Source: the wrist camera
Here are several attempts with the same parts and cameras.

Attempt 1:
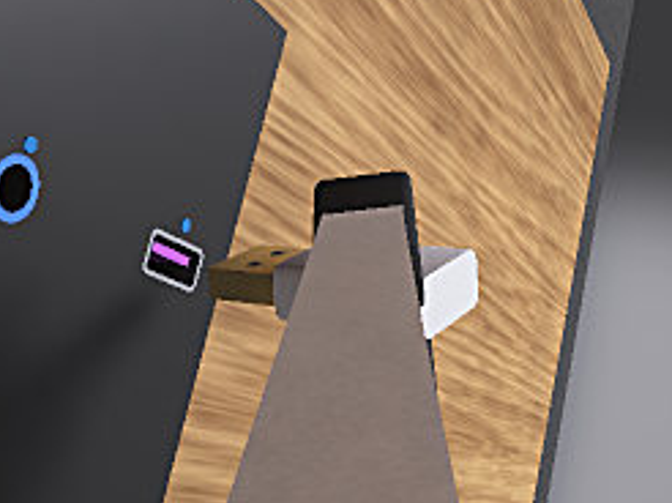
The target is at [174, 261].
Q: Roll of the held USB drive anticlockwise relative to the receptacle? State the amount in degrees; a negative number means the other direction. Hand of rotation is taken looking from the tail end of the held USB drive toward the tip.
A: 31
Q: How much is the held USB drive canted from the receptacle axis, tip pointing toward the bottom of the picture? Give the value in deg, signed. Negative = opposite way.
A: 3
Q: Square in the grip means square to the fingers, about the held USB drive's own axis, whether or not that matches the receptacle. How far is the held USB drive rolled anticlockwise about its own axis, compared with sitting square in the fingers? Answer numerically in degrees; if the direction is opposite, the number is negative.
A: -16
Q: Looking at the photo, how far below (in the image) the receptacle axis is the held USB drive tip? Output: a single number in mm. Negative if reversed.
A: 0.0
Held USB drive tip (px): [235, 270]
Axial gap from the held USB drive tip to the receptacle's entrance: 10.2 mm

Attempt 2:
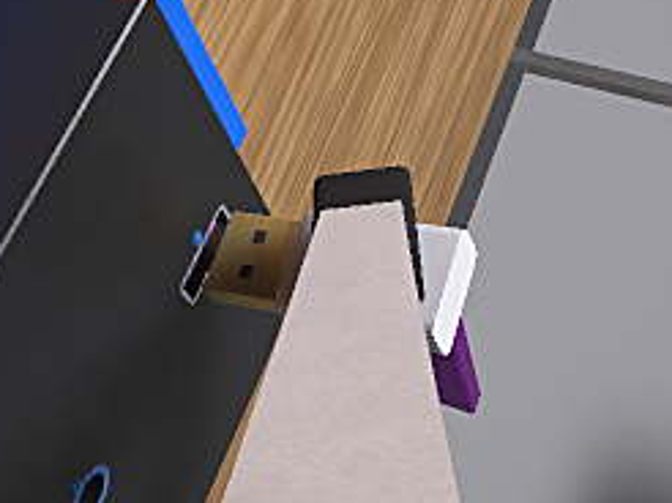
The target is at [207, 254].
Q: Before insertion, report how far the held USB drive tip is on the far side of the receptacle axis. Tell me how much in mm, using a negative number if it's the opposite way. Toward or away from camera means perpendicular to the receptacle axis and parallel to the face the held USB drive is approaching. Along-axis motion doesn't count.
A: -2.8
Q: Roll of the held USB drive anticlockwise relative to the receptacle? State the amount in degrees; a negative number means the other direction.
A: -1
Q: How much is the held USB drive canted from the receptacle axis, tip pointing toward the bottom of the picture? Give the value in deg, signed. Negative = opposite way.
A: 7
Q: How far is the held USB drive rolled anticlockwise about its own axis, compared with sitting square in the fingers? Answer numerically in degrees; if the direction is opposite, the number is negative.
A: 29
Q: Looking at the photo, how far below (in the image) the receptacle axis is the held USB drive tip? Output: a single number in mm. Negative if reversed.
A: -0.4
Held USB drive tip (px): [223, 256]
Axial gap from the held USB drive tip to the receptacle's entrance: 3.7 mm

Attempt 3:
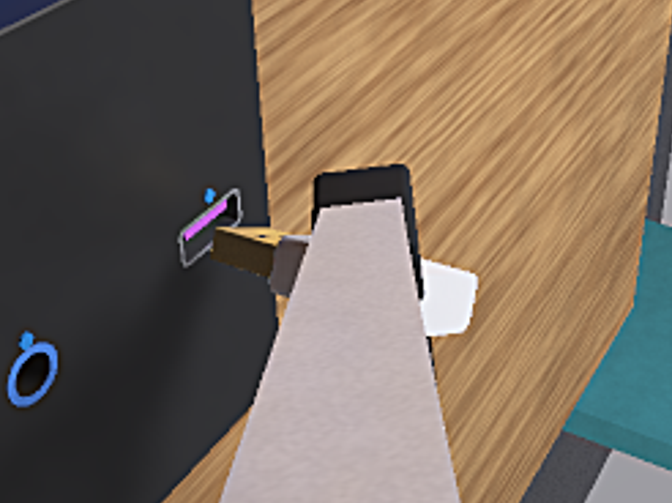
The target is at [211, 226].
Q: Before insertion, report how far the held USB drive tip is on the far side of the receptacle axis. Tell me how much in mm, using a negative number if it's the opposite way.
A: -1.5
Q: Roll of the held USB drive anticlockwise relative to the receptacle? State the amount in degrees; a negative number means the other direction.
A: -31
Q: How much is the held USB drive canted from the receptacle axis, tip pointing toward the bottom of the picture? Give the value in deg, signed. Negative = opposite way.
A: 2
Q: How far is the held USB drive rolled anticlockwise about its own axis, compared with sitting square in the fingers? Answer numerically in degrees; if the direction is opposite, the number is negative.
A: -32
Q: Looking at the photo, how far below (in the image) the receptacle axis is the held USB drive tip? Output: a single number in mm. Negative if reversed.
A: 0.8
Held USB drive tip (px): [240, 243]
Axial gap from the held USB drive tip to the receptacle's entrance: 6.4 mm

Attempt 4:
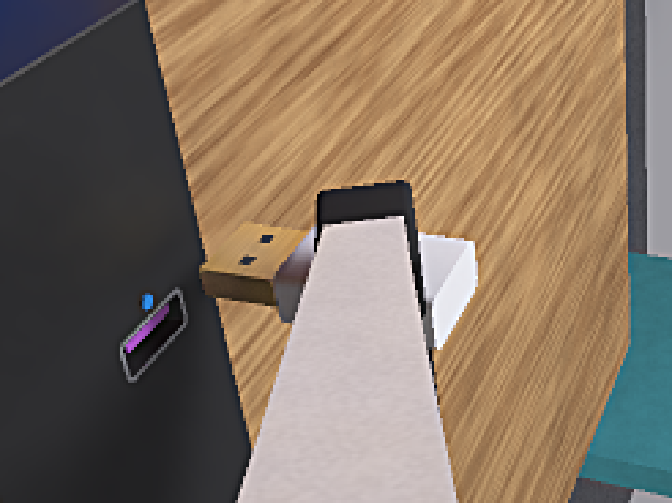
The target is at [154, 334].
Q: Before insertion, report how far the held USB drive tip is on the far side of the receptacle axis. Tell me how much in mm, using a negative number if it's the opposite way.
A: 4.3
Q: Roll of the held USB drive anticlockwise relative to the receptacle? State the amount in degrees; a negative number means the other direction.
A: 0
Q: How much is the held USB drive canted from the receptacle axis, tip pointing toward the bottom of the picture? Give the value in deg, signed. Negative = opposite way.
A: 1
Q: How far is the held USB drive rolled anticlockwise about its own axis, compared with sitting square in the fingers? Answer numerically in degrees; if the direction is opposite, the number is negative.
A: 0
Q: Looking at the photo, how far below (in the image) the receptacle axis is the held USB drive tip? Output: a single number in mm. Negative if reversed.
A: -11.8
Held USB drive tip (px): [224, 257]
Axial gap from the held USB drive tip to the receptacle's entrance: 5.5 mm

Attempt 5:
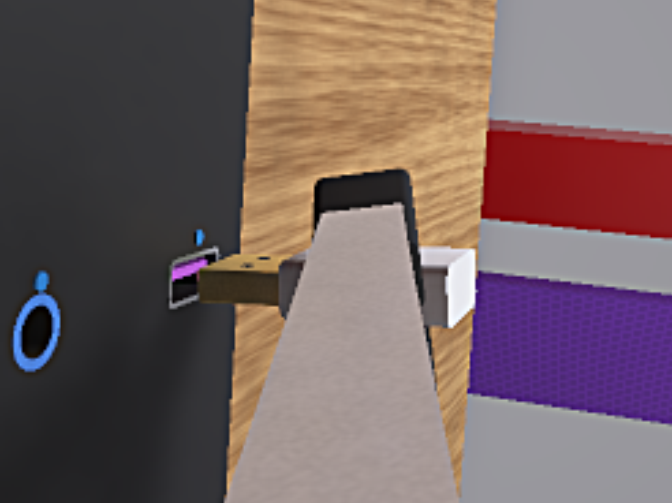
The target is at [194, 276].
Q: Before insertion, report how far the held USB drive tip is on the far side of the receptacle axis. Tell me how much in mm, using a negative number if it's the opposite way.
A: 1.6
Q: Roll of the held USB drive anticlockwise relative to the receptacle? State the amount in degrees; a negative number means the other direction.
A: 1
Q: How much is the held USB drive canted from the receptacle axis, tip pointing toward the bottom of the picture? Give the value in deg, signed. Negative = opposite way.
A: 5
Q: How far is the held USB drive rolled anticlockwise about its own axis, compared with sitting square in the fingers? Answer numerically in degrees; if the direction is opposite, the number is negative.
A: -24
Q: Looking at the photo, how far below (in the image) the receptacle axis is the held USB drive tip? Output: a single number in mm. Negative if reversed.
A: -0.3
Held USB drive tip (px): [217, 277]
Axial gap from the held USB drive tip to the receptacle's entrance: 2.5 mm
